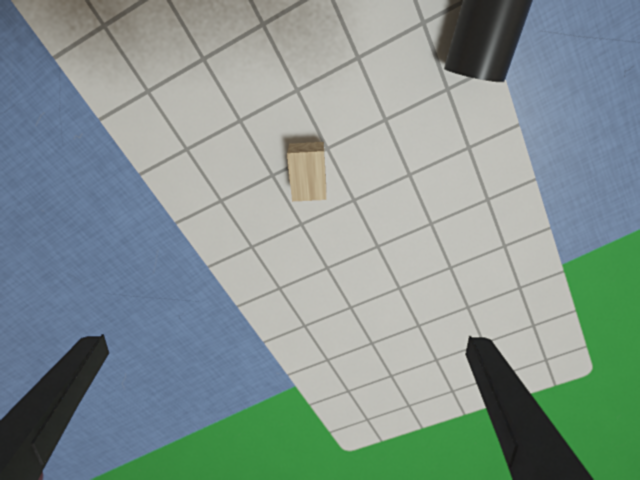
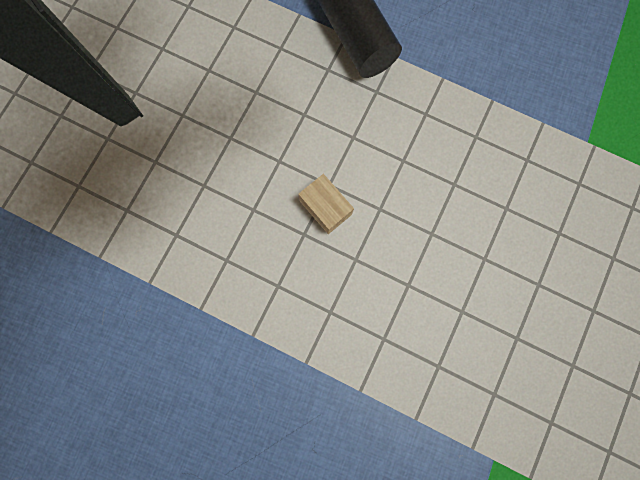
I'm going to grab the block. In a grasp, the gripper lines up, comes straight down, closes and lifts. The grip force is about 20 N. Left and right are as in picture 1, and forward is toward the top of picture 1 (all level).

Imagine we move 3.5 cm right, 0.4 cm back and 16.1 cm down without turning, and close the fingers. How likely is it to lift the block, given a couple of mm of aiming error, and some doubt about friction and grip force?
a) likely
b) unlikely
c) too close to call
b

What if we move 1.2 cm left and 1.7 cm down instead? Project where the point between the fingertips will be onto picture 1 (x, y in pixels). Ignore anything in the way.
(248, 304)

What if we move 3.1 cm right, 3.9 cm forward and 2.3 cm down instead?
(403, 173)

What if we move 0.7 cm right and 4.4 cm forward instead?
(311, 189)

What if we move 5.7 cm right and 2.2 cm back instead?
(489, 403)

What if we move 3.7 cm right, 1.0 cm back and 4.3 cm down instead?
(398, 285)

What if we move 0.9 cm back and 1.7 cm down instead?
(291, 328)

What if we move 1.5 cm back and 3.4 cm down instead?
(295, 311)
